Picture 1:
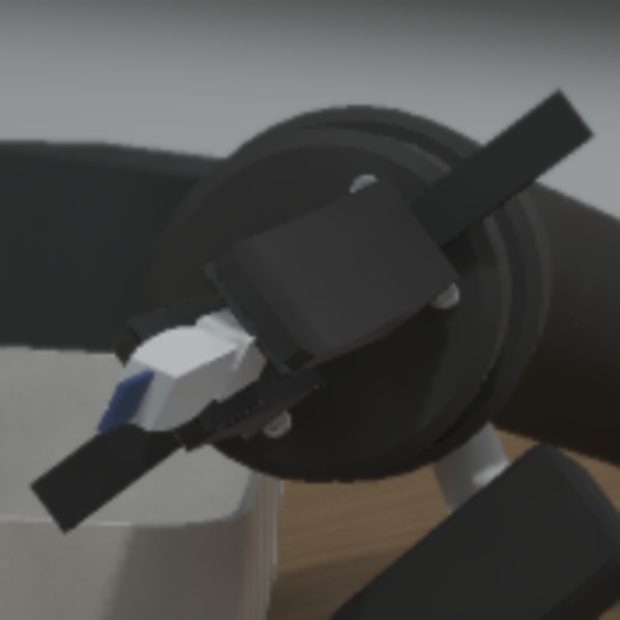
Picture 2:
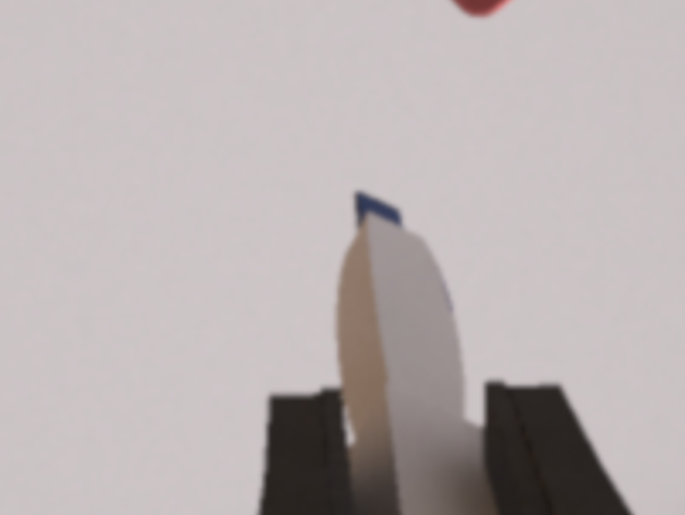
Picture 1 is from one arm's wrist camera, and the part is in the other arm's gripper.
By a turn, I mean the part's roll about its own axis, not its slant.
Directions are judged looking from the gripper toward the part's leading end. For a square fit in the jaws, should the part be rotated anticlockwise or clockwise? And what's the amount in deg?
anticlockwise, 28.0°

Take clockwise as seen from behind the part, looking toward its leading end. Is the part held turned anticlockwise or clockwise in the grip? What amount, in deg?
clockwise, 28.0°
